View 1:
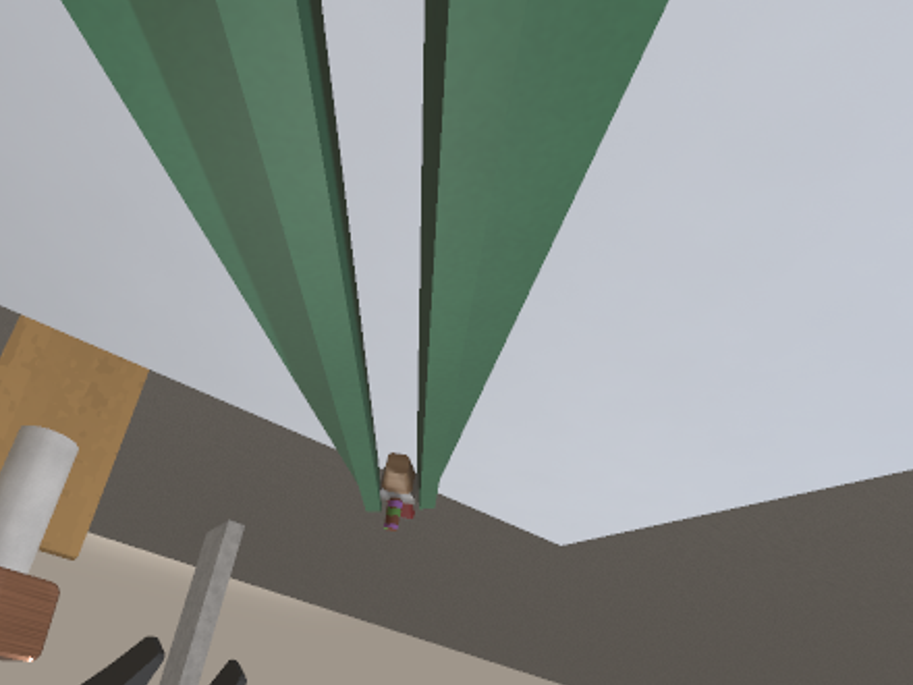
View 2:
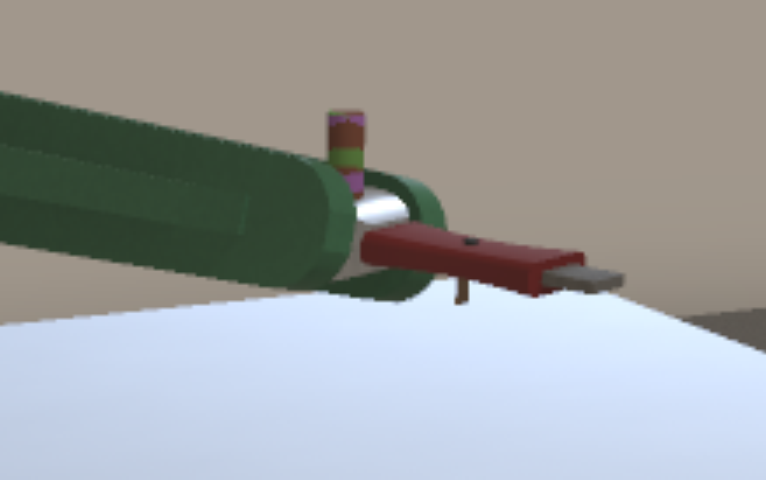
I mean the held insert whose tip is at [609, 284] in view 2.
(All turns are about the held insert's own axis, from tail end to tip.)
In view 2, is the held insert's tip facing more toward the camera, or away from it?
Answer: Toward

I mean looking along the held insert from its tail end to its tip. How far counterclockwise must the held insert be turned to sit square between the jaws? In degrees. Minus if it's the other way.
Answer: 14
